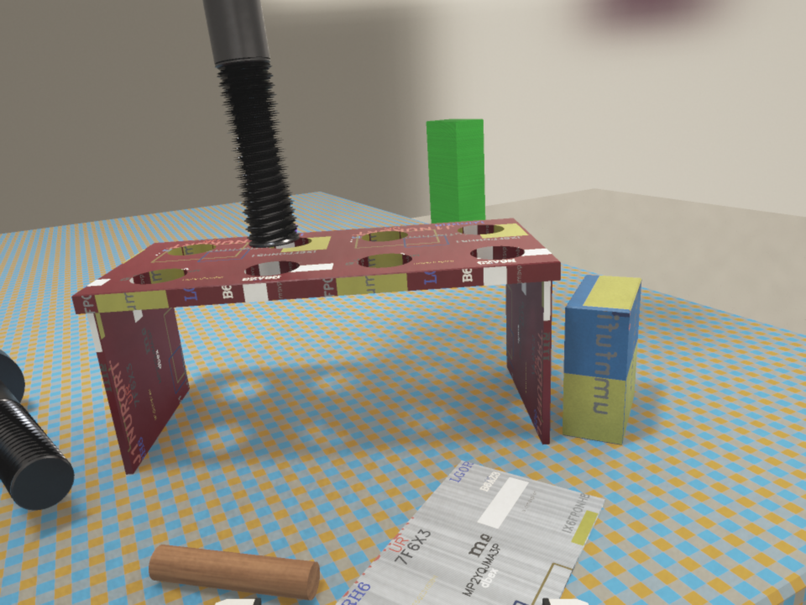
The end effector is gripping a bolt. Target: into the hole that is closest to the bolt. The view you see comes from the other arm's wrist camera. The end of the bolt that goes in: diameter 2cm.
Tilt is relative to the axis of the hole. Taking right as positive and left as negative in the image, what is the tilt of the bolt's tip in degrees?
2°
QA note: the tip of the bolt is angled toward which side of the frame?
Right
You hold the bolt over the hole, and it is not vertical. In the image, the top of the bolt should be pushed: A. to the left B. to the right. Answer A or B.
B
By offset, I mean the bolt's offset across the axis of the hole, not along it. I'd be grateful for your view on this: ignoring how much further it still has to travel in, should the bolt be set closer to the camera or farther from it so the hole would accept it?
closer
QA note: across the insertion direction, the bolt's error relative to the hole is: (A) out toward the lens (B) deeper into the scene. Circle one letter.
B
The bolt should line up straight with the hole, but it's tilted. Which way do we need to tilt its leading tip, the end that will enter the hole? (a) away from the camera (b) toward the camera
a
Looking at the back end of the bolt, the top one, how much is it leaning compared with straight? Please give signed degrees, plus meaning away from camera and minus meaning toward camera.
+3°
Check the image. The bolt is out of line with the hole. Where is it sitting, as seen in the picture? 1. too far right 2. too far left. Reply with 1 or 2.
1
